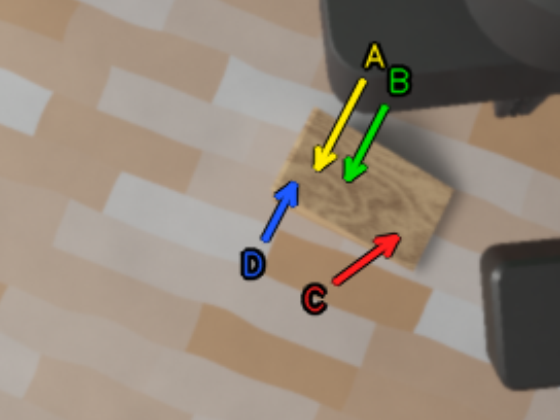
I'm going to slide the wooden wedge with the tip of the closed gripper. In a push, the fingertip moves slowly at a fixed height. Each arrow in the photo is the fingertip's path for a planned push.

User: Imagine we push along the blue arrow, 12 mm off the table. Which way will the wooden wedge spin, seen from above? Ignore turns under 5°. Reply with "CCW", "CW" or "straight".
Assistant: CW
